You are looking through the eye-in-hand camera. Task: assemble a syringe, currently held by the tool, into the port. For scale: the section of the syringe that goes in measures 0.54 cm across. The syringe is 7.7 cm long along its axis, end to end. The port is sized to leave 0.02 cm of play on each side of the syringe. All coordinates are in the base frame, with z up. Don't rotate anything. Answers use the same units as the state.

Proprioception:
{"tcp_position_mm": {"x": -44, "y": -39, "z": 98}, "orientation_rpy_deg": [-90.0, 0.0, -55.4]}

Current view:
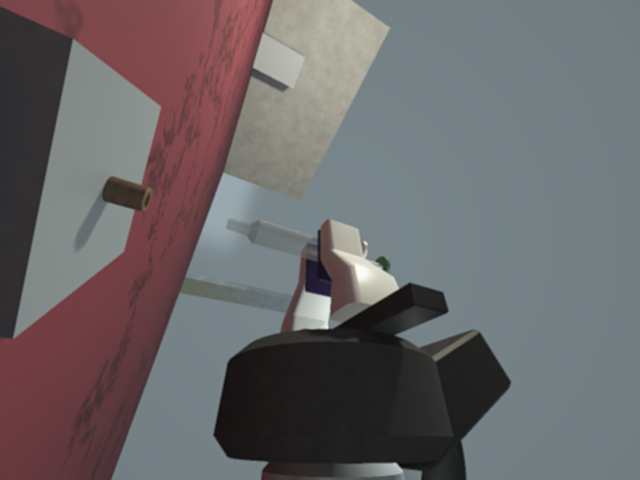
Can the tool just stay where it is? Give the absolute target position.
{"x": -44, "y": -39, "z": 98}
